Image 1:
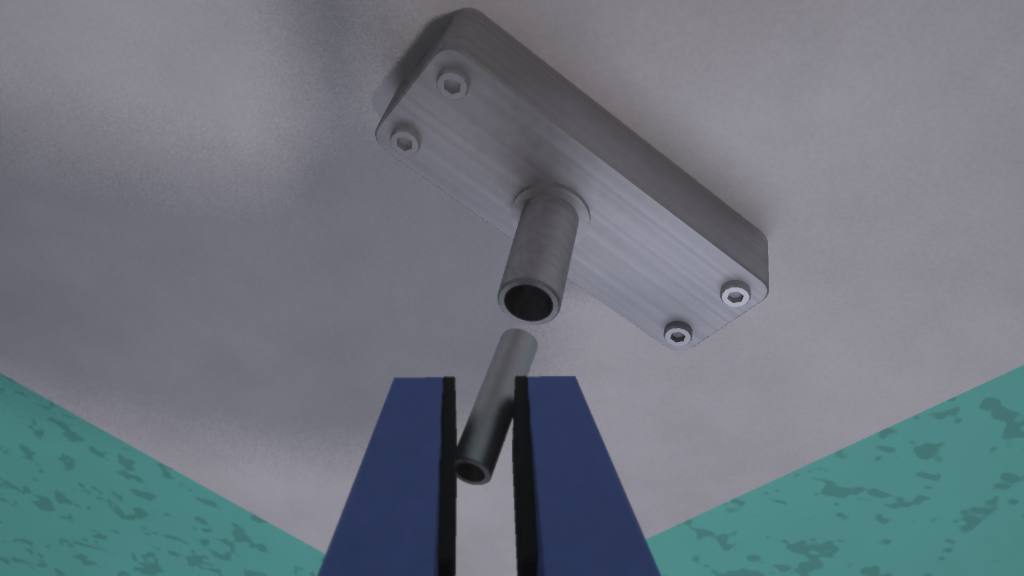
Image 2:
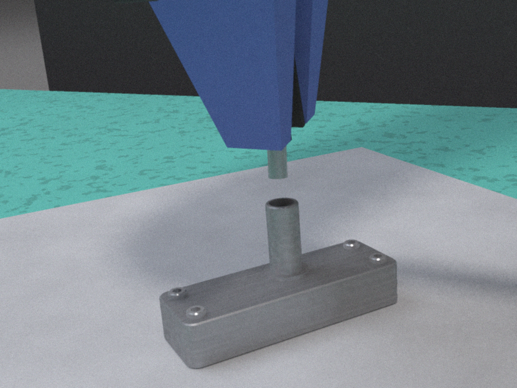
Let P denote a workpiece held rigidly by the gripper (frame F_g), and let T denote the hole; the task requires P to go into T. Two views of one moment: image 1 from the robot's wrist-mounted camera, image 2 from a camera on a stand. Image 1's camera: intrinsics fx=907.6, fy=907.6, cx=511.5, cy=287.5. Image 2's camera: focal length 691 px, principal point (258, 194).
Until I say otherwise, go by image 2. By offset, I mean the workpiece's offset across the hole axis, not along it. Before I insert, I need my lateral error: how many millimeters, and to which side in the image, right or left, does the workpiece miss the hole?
0.6 mm, left
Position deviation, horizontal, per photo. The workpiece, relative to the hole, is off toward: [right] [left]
Left
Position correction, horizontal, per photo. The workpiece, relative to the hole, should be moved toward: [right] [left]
Right
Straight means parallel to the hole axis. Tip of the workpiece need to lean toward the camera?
No
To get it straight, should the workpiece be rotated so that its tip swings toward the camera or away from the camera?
Away from the camera
